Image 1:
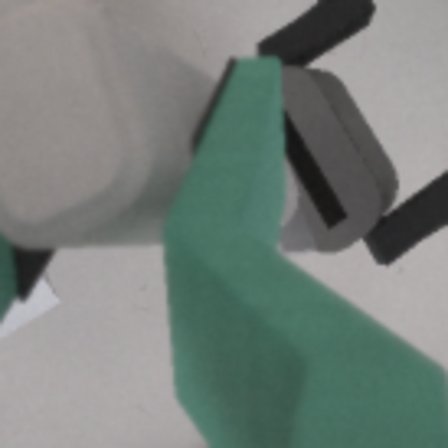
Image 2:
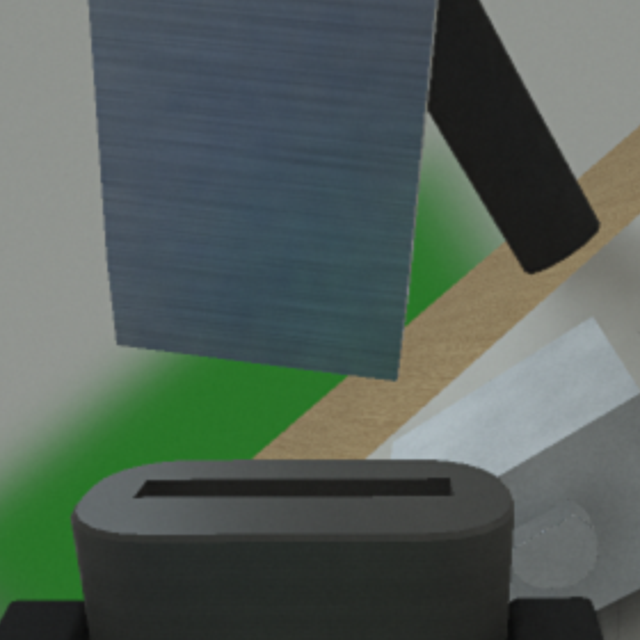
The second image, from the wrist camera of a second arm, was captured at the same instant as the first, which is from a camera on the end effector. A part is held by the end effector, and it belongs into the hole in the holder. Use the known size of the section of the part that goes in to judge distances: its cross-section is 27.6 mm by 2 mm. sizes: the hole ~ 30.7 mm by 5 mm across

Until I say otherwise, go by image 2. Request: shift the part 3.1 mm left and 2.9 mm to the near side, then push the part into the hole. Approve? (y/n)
No. That move goes the wrong way. Swing the part's back end 4° left and 6° to the far side, pivoting on its leading end. Twist it 8° counterclockwise, as seen from its back end. Move the part 3.1 mm right and 2.9 mm to the near side. Then push it straight in.

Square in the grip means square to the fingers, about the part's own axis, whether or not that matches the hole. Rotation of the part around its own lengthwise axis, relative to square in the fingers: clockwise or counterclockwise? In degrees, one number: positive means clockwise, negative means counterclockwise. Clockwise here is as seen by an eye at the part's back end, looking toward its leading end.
-26
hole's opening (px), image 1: (302, 161)
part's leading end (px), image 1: (290, 186)
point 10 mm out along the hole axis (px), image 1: (293, 164)
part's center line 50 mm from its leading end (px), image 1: (241, 171)
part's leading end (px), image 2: (256, 361)
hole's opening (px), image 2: (296, 487)
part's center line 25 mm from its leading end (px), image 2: (260, 62)
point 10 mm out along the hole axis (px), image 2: (291, 387)
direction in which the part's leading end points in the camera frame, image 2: [-0.09, 0.87, 0.48]
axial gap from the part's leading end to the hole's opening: 11.9 mm
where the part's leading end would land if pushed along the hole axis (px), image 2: (263, 479)
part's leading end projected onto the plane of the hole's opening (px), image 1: (301, 181)

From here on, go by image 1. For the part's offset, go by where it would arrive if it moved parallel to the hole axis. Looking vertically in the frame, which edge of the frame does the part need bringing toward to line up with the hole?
The top edge

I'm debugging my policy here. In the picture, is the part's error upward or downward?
Downward
